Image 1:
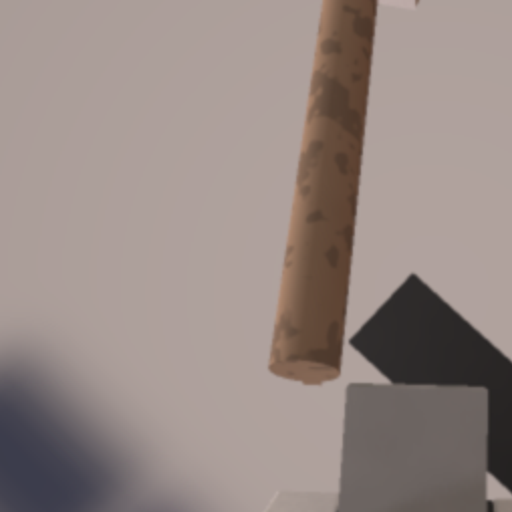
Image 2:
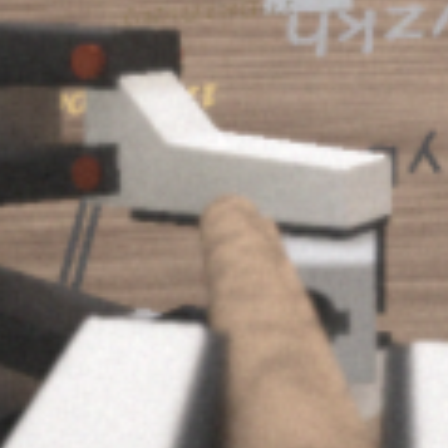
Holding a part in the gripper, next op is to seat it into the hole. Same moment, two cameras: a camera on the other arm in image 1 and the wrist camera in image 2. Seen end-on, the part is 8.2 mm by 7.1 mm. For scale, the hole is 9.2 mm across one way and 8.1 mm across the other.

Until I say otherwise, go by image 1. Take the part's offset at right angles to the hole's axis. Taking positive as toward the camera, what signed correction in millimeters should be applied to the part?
-6.8 mm
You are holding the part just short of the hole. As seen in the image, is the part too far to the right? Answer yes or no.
No
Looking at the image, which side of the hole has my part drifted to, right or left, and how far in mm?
Left, 12.1 mm
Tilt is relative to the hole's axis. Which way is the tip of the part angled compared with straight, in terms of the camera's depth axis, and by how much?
Toward the camera, 9°
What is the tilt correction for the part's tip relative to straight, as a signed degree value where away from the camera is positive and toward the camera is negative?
+9°
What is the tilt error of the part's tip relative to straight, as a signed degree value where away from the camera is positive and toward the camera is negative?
-9°
